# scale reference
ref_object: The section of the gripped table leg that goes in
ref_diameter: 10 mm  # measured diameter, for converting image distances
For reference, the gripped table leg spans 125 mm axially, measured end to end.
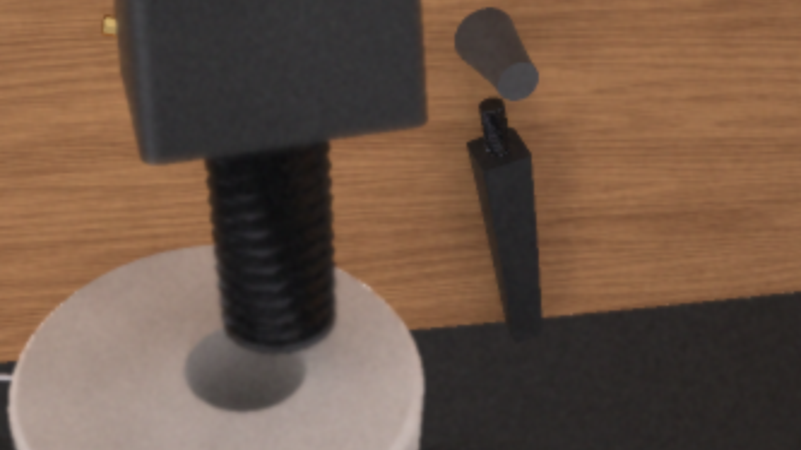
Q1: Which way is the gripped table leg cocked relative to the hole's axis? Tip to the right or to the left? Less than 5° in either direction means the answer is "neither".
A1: neither

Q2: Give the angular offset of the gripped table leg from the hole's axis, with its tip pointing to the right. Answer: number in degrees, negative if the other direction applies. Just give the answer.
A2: +1

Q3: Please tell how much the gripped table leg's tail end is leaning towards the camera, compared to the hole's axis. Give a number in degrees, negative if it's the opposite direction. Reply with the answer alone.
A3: -9

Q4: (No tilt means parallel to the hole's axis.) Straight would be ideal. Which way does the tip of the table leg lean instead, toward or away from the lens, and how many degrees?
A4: Toward the lens, 9°

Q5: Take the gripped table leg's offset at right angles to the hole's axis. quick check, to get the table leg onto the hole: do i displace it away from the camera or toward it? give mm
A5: toward the camera, 3.1 mm

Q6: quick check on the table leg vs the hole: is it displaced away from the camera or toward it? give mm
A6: away from the camera, 3.1 mm
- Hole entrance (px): [245, 366]
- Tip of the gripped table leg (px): [279, 322]
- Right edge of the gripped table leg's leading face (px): [335, 318]
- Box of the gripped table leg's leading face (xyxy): [223, 292, 335, 356]
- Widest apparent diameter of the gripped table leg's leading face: 112 px
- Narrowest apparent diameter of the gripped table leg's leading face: 64 px
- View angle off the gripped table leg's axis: 55°
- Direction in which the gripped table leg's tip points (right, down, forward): [0.08, 0.85, 0.51]
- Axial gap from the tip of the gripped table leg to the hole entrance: 1.9 mm
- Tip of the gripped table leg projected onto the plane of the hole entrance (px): [280, 338]
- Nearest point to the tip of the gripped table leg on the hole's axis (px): [244, 350]
